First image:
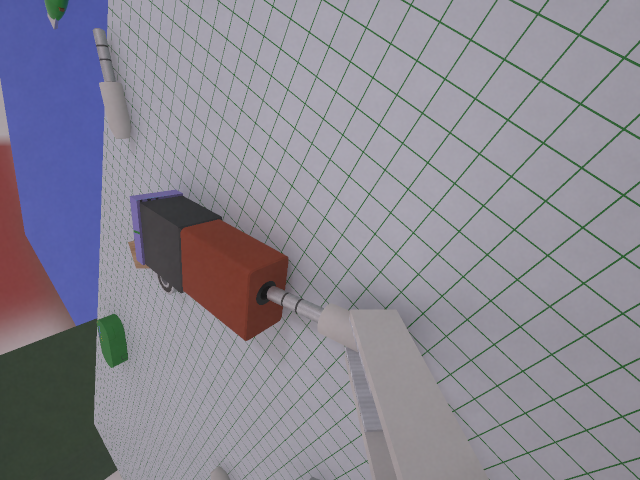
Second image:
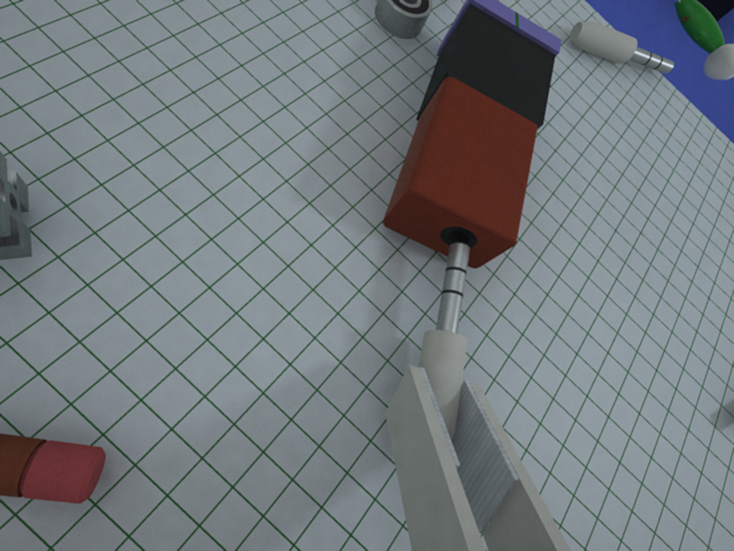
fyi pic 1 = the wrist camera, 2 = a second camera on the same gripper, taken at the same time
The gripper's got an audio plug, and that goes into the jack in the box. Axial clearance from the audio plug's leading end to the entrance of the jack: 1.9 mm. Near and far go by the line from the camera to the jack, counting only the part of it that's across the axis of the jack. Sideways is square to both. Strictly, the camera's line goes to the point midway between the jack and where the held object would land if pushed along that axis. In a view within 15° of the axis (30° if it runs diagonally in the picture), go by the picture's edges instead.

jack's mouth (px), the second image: (458, 237)
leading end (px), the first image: (270, 292)
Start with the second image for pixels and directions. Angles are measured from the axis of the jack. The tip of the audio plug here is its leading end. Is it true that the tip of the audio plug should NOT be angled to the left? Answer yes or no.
yes
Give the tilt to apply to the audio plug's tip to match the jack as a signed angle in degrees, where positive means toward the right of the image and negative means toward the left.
+4°
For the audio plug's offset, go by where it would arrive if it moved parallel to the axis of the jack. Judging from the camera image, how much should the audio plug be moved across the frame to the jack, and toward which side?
1.1 mm toward the left
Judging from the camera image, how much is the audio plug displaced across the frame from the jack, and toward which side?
1.1 mm toward the right
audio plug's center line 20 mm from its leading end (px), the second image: (450, 304)
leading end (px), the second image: (460, 245)
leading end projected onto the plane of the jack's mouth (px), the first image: (267, 290)
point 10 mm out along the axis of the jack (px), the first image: (282, 303)
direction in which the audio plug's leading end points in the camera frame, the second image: [0.22, -0.91, 0.36]
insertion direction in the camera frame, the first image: [-0.78, -0.37, 0.51]
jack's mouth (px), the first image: (266, 293)
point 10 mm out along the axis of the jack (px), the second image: (451, 264)
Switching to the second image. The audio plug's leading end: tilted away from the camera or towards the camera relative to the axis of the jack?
towards
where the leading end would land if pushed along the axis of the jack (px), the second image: (461, 240)
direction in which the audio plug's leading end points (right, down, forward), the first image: [-0.82, -0.26, 0.52]
